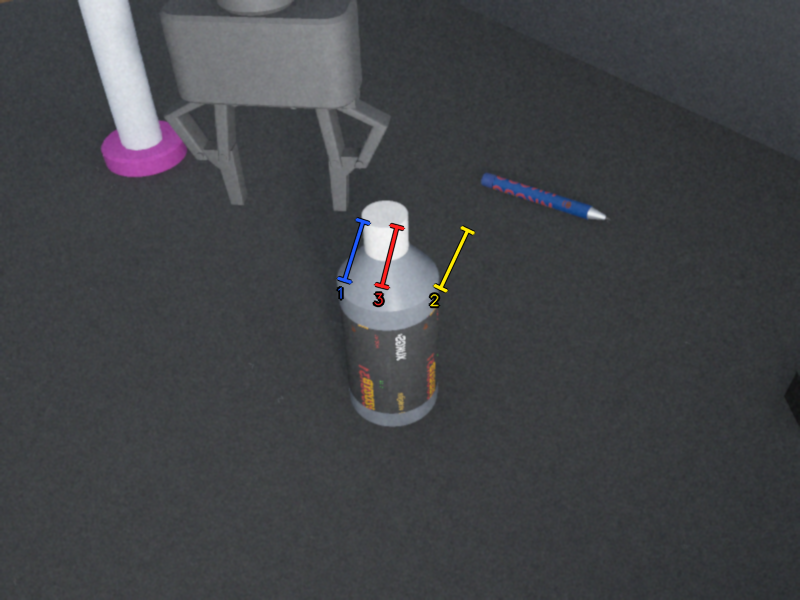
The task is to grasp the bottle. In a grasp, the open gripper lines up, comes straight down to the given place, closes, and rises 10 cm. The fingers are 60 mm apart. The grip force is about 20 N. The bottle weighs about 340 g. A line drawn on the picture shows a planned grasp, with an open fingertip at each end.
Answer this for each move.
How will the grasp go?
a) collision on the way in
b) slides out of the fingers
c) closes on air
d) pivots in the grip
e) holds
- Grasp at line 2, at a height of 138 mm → c
